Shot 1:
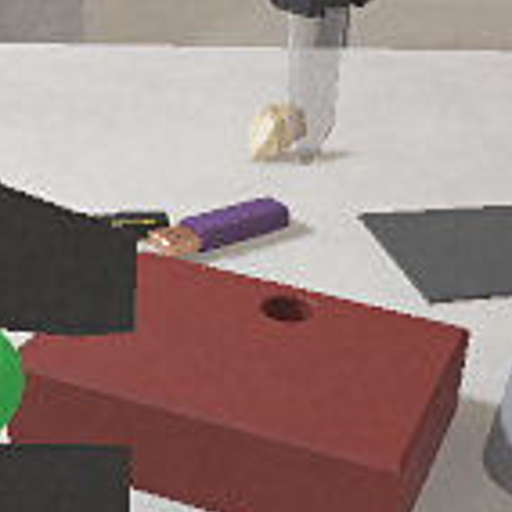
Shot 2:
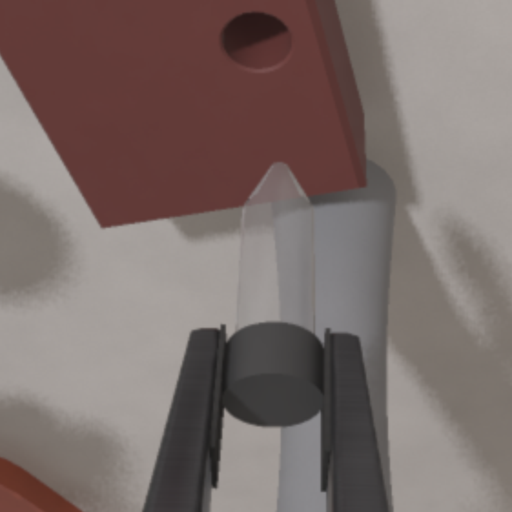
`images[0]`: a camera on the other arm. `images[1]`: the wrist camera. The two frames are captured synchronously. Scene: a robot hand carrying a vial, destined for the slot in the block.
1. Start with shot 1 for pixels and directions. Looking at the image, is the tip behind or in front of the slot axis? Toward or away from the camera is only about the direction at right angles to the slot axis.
Behind
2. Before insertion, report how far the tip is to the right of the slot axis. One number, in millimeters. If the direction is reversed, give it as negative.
2.0
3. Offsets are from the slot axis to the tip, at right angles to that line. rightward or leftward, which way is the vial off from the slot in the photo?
rightward
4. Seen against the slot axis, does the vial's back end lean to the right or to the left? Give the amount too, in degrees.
Right, 1°
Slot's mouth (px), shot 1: (288, 307)
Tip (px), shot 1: (305, 163)
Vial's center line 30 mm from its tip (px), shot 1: (316, 30)
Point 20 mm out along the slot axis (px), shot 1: (292, 234)
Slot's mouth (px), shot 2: (257, 43)
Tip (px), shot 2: (279, 168)
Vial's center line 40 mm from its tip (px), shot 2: (273, 374)
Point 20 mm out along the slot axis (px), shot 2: (251, 112)
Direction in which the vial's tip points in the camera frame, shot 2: [0.00, -0.74, 0.67]
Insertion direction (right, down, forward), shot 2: [0.01, -0.73, 0.68]
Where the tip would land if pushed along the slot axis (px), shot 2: (286, 37)
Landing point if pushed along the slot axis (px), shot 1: (297, 298)
